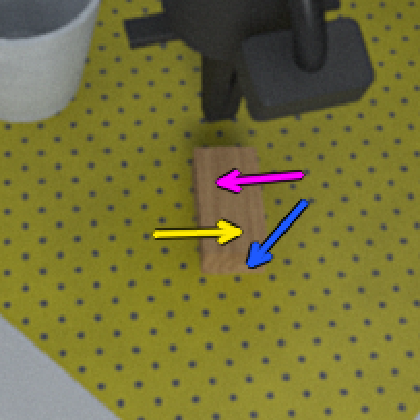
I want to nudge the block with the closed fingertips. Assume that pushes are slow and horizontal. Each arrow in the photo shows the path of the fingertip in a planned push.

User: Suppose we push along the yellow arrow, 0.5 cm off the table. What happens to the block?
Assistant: It slides, and turns counterclockwise by about 35° (seen from above).

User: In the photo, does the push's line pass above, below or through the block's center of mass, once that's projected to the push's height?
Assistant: Below it

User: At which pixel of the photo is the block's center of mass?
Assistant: (228, 209)

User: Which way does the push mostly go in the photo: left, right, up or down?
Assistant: right
